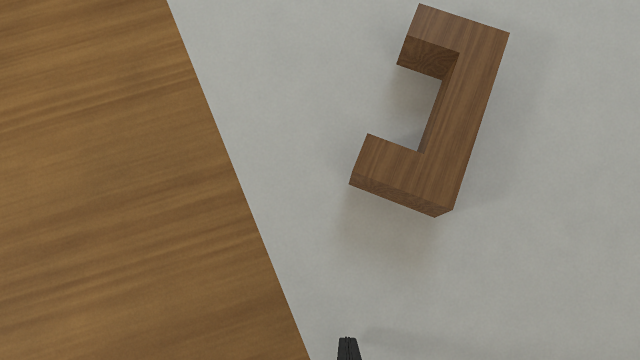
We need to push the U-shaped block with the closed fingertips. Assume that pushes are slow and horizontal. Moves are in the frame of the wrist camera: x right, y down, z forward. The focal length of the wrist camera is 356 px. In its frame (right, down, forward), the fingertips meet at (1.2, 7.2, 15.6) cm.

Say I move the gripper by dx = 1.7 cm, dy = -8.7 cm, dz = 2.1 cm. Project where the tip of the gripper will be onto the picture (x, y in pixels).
(378, 149)

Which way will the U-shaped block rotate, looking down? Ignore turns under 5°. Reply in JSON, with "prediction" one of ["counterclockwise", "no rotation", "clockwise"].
{"prediction": "clockwise"}
